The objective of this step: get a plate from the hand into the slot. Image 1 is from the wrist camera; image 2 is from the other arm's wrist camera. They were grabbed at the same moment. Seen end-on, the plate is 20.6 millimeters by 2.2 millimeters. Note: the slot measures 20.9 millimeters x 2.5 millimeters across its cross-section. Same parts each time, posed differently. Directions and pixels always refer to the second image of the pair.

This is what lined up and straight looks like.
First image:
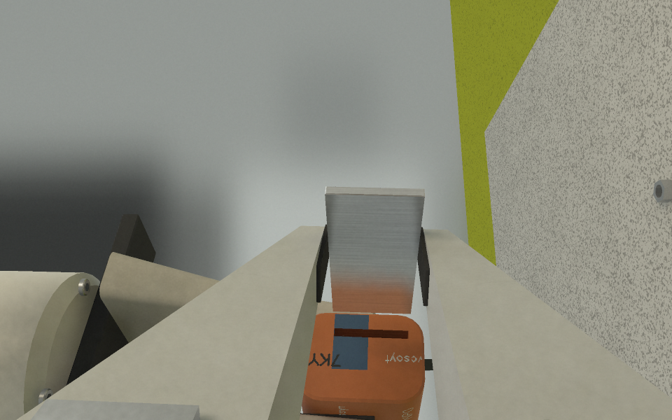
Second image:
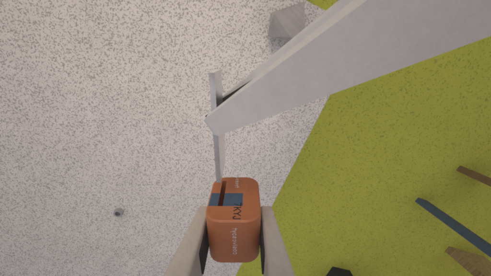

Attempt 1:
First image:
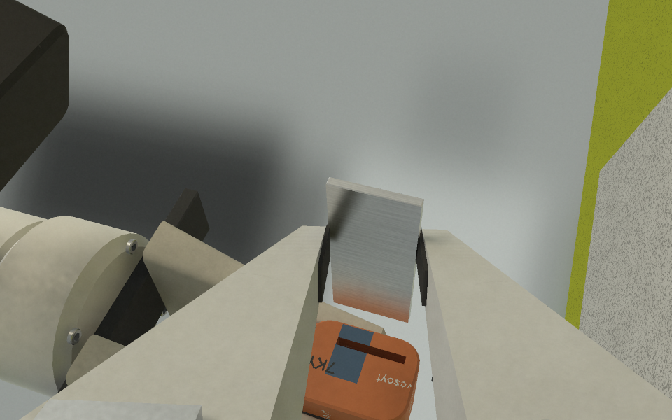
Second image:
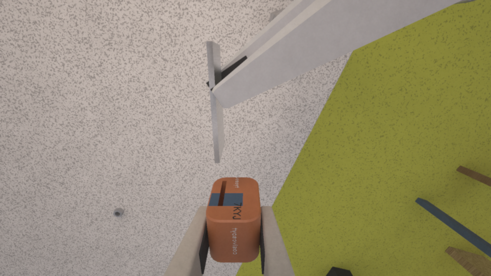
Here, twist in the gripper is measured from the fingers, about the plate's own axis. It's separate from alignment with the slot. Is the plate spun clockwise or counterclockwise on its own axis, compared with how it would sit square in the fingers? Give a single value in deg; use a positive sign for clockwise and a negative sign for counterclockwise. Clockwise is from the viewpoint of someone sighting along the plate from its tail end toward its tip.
15

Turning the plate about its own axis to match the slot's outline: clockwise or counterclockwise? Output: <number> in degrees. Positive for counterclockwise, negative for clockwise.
0

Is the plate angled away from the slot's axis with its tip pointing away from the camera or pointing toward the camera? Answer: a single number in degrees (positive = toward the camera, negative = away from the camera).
0

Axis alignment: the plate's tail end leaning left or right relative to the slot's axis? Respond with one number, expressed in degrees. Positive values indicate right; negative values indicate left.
0

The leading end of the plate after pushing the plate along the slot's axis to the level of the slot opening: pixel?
(222, 192)
